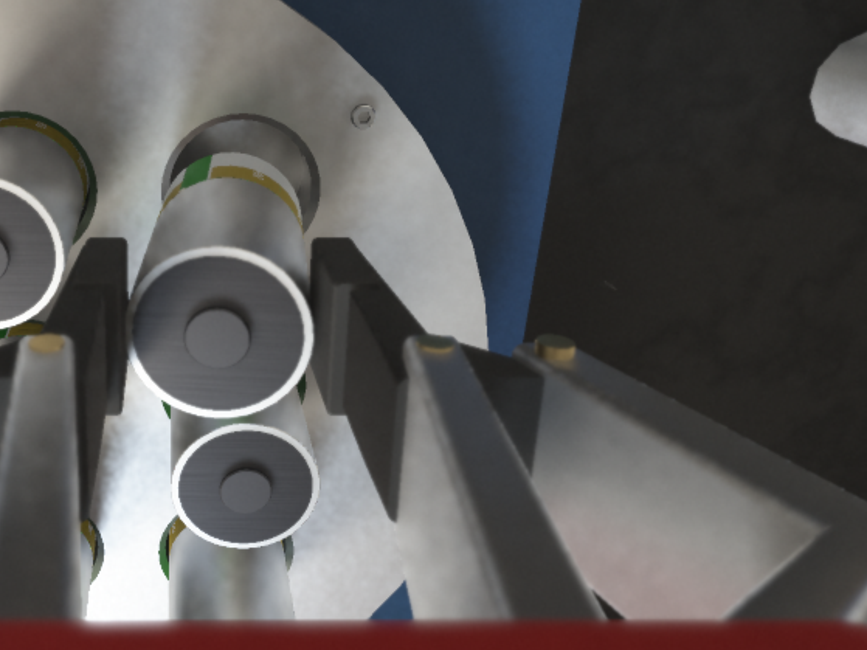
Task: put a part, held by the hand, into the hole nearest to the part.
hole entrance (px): x=240, y=192
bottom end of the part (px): x=230, y=219
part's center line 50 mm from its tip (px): x=220, y=309
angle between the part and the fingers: 7 deg
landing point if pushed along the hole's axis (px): x=228, y=207
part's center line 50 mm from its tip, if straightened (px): x=247, y=310
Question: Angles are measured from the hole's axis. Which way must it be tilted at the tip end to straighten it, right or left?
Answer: left
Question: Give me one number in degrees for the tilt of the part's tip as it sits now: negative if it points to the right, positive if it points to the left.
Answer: -6°
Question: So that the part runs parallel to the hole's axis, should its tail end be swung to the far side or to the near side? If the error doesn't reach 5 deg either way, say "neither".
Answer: neither
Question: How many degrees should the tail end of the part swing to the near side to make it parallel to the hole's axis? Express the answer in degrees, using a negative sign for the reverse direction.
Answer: -1
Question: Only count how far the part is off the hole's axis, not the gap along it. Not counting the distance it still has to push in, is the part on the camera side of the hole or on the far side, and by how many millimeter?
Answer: On the far side, 3.4 mm.
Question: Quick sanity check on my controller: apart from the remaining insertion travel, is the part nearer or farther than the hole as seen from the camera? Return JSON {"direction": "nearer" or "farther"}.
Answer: {"direction": "farther"}
